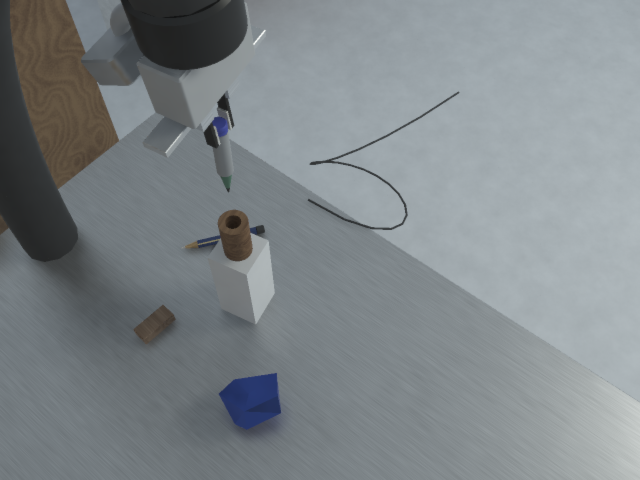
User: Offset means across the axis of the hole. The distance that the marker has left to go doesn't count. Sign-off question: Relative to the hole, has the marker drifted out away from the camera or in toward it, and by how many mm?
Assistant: In toward the camera, 3.6 mm
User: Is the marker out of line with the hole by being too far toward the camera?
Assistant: Yes
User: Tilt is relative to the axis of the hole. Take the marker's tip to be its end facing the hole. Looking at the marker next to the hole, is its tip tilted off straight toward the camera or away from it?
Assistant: Its tip is tilted off away from the camera.
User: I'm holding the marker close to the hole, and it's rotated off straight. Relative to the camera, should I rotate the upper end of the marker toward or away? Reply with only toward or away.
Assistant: away
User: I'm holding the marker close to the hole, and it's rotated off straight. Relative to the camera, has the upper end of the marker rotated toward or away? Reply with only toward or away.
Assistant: toward
